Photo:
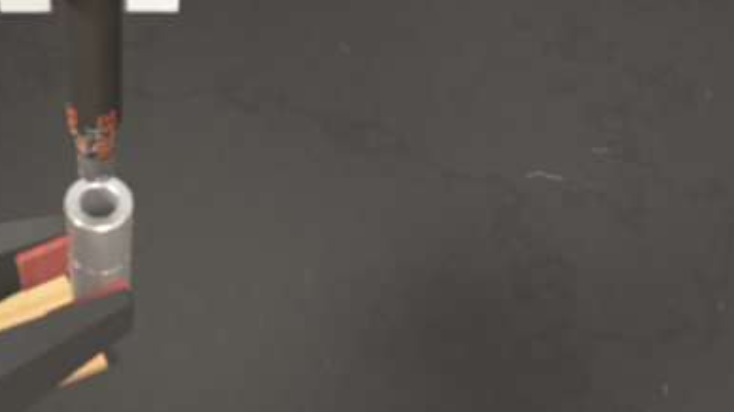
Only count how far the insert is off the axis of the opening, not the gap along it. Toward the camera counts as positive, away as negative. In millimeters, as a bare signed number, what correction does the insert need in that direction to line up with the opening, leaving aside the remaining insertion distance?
3

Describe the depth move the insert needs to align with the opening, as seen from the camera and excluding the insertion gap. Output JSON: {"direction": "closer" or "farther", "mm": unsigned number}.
{"direction": "closer", "mm": 3}

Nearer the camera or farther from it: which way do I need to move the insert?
Nearer the camera.
